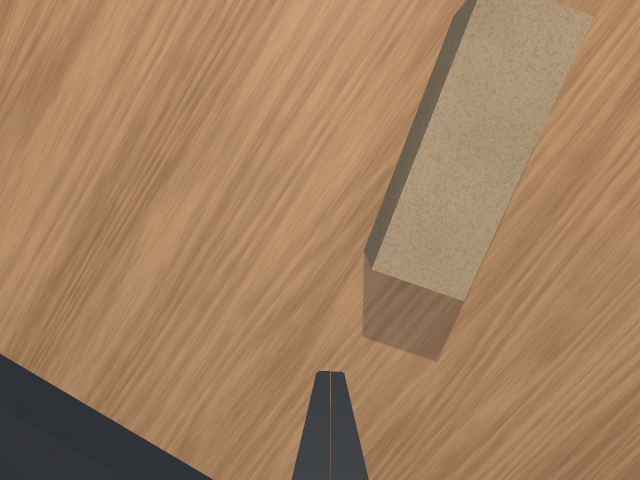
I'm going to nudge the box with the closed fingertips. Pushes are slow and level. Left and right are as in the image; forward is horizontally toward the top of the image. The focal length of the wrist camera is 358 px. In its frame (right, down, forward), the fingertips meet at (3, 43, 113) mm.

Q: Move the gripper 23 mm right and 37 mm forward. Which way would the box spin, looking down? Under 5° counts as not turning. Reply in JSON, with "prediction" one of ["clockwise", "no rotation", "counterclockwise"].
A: {"prediction": "no rotation"}
